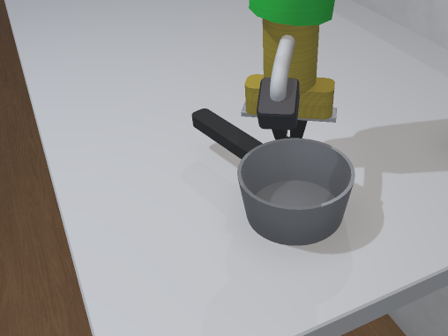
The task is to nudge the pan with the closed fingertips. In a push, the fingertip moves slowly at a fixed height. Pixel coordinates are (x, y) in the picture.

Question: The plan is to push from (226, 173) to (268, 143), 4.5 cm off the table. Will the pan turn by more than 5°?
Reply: Yes.
